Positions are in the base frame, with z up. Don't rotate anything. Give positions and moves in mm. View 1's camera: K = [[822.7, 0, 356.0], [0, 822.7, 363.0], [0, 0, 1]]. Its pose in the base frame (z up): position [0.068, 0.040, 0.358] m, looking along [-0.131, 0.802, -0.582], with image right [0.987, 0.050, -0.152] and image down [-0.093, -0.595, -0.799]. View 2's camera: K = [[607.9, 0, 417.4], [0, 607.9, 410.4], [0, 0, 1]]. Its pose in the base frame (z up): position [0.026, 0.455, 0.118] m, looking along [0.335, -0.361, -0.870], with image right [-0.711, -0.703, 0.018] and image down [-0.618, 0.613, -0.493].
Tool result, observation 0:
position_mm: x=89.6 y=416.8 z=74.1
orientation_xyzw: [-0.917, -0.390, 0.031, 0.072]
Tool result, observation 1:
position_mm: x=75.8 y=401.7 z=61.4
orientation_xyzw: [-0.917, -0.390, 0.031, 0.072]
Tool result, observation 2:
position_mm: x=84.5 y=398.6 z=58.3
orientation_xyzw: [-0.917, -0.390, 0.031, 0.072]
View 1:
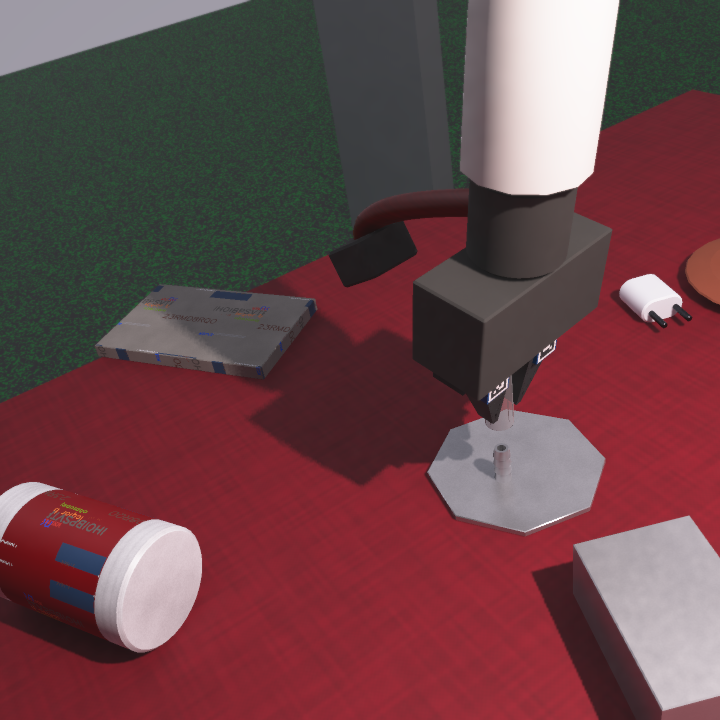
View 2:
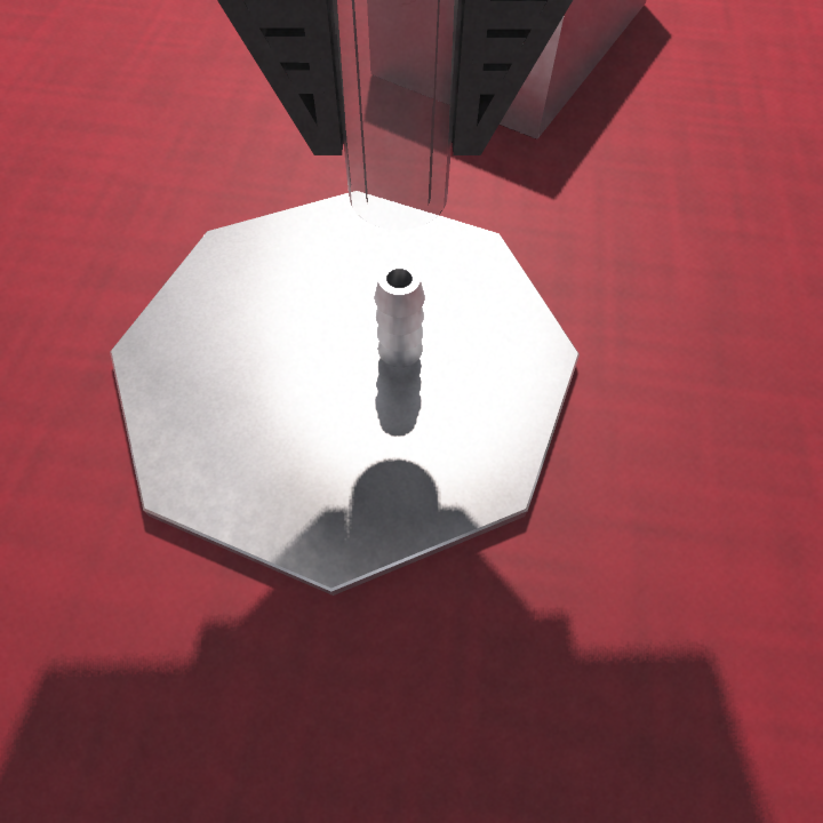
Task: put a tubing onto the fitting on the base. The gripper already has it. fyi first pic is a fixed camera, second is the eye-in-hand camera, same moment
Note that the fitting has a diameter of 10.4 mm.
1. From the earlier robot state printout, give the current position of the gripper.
x=84.5 y=398.6 z=58.3
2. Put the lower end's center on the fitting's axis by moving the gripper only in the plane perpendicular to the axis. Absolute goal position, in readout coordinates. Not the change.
x=84.5 y=398.6 z=58.3
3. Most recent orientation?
[-0.917, -0.390, 0.031, 0.072]
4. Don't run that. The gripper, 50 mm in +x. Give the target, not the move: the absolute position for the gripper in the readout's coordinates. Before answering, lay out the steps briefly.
Now at x=84.5 y=398.6 z=58.3
Move by x=50.0 y=0.0 z=0.0
x: 84.5 + 50.0 = 134.5
y: 398.6 + 0.0 = 398.6
z: 58.3 + 0.0 = 58.3
So: x=134.5 y=398.6 z=58.3
